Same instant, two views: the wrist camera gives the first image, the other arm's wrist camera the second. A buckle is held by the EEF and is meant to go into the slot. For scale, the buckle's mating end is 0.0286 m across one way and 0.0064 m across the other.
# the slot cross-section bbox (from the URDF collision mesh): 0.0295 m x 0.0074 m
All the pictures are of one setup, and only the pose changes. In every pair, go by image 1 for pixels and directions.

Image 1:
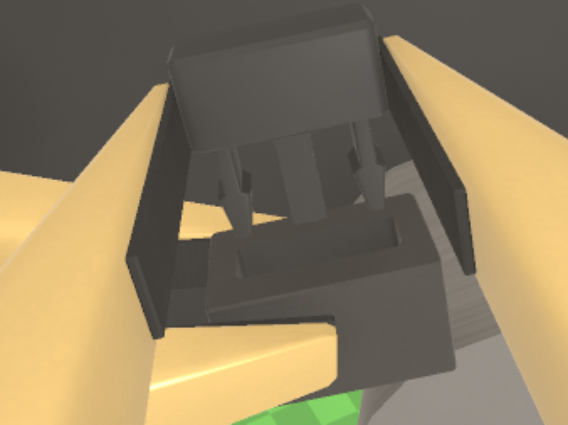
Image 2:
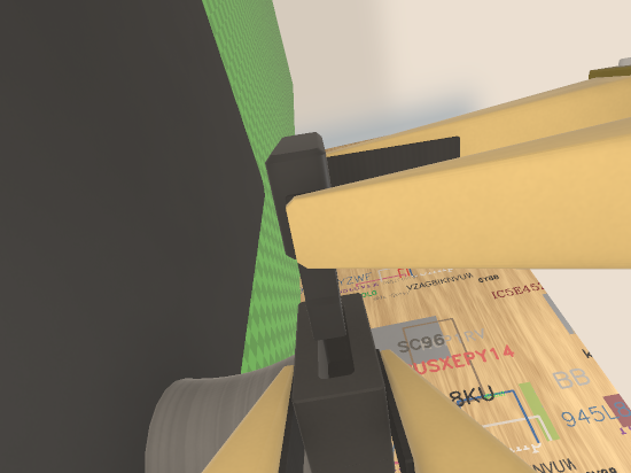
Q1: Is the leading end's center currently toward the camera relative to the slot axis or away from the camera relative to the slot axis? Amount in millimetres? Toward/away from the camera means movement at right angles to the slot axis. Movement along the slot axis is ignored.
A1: 0 mm

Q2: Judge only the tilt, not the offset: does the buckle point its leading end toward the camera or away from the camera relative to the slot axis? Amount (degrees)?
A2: 0 degrees

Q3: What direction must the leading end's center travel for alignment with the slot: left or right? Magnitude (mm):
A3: 0 mm

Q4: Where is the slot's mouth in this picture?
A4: (317, 246)

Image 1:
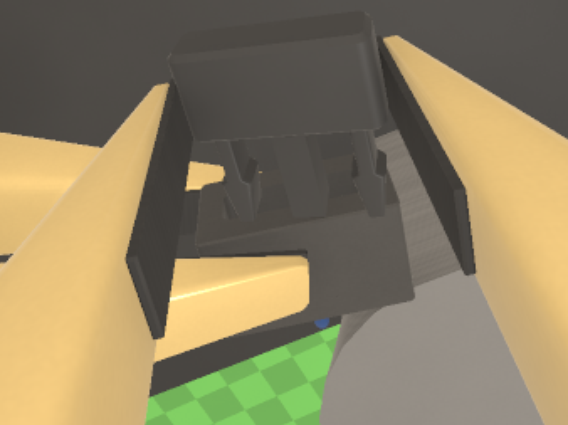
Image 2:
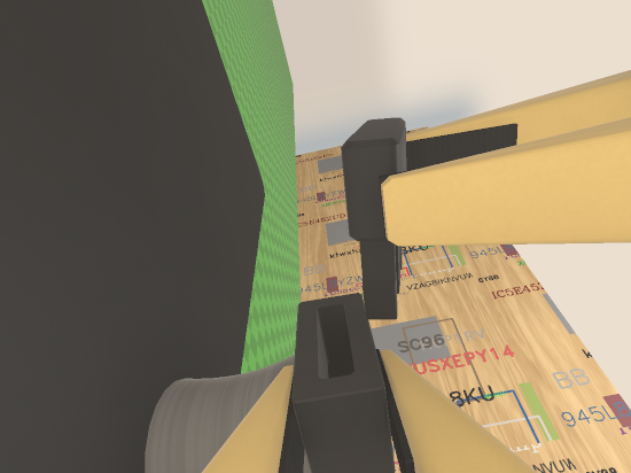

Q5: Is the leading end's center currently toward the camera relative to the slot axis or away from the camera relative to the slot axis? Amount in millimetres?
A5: toward, 14 mm

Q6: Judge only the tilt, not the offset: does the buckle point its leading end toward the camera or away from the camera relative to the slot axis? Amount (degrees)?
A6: away, 2 degrees

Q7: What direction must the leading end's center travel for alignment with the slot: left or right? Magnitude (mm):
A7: left, 3 mm

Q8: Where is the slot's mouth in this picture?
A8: (293, 193)
